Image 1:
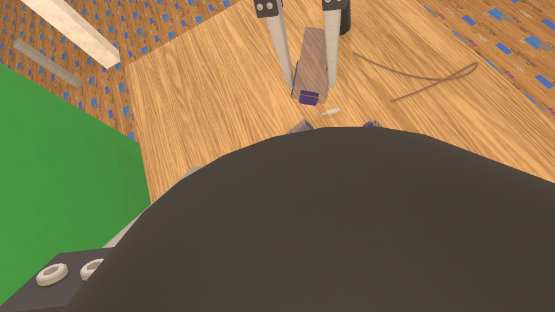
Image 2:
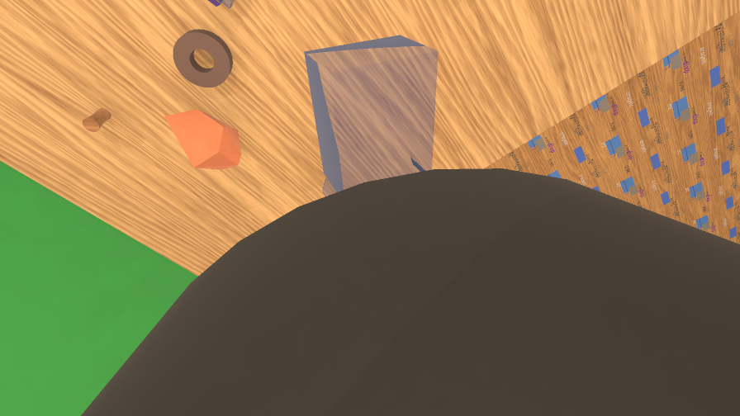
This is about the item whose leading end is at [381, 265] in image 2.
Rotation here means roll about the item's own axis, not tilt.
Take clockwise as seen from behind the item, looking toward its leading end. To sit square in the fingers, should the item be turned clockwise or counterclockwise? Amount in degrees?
Clockwise, 19°
